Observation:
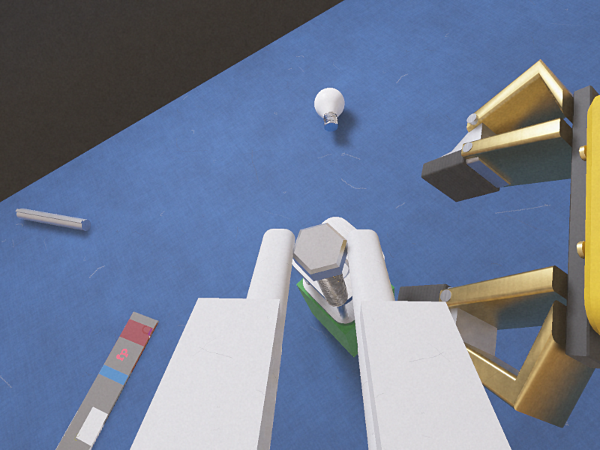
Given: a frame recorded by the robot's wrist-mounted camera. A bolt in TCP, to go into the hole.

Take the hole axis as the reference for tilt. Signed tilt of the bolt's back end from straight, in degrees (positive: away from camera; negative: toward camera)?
-3°
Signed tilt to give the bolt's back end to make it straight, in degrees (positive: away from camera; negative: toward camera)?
+3°
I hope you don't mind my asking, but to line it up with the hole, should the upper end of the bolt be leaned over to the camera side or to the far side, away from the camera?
Far side
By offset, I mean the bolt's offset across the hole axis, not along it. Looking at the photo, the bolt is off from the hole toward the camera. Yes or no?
Yes
